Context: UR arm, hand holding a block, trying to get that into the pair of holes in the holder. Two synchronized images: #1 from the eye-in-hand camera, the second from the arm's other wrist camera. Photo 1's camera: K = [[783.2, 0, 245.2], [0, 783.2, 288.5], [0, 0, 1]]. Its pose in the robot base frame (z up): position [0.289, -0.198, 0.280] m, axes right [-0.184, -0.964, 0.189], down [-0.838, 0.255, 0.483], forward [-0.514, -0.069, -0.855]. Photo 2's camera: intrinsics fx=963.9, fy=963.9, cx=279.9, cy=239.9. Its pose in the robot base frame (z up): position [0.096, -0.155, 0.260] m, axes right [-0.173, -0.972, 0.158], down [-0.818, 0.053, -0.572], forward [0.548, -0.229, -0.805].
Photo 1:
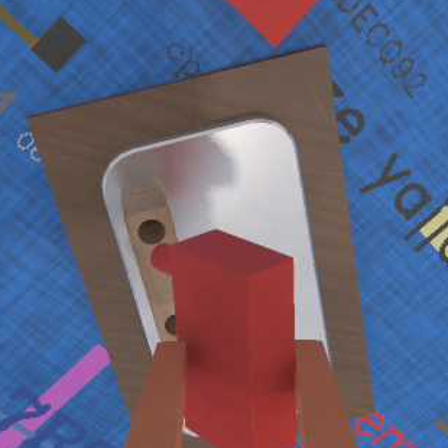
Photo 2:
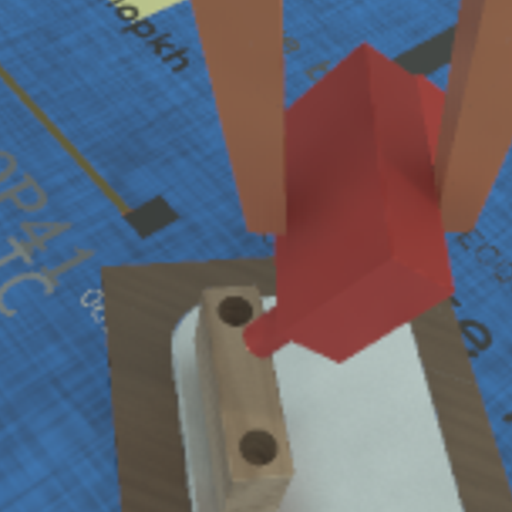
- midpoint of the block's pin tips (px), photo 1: (165, 313)
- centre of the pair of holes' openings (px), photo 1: (165, 280)
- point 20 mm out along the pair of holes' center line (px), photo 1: (173, 316)
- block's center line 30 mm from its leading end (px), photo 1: (248, 356)
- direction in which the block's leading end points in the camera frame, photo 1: [-0.67, -0.29, 0.68]
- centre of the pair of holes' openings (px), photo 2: (246, 376)
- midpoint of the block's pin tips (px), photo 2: (254, 271)
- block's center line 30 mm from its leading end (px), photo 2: (370, 184)
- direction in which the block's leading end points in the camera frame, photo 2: [-0.65, 0.50, 0.57]
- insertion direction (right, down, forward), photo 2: [-0.16, 0.57, 0.80]
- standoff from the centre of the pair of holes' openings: 28.7 mm
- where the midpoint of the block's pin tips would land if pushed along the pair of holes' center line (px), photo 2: (235, 347)
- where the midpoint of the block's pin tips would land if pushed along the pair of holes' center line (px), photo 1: (155, 260)

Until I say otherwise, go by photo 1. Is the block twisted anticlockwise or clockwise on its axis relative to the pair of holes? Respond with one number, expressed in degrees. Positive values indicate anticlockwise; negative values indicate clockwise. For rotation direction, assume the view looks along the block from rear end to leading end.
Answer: -10.4

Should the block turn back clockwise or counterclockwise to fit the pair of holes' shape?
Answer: counterclockwise

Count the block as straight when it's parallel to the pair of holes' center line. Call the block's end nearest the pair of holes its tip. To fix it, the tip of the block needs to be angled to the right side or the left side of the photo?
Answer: It needs to be angled to the right side.

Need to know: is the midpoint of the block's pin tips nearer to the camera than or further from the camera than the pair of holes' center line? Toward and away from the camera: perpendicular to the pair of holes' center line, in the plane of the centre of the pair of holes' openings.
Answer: nearer

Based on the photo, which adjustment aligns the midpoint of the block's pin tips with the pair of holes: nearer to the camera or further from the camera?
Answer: further

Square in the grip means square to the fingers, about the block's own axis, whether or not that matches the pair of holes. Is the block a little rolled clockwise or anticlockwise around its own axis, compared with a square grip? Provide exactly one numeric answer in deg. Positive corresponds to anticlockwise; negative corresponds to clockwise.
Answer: 2.8

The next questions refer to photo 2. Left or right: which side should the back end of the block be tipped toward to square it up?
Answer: Left

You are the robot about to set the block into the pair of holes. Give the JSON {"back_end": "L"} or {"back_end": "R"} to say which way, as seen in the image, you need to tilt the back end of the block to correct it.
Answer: {"back_end": "L"}

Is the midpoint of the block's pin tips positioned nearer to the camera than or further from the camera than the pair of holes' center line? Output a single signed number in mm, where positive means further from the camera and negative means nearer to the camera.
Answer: 5.8
